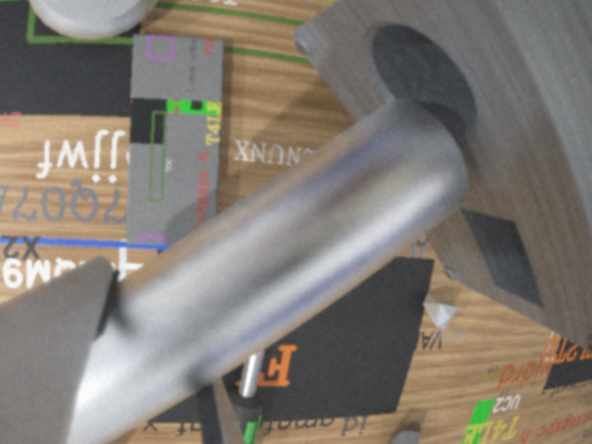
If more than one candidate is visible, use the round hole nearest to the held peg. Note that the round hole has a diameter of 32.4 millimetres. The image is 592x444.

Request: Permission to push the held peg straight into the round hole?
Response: No. Swing the held peg's back end 7 degrees down in the image and 3 degrees farther from the camera, pivoting on its tip. Shift the held peg 12.9 mm up in the image and 10.8 mm closer to the camera. Then push it straight in.
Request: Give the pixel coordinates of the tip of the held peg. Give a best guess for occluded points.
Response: [423, 155]
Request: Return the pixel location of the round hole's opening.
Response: [417, 87]
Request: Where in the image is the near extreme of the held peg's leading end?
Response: [450, 134]
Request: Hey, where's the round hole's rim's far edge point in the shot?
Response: [397, 110]
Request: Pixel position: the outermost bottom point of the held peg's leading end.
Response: [457, 207]
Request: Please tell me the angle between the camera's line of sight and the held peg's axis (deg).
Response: 59
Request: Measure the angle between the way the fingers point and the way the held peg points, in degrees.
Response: 85
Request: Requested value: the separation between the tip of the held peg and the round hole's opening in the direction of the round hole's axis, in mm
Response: 6.2
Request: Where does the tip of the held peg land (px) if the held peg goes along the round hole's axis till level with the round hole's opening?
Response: [437, 141]
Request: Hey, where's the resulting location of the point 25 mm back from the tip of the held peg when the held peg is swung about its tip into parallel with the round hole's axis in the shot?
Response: [358, 217]
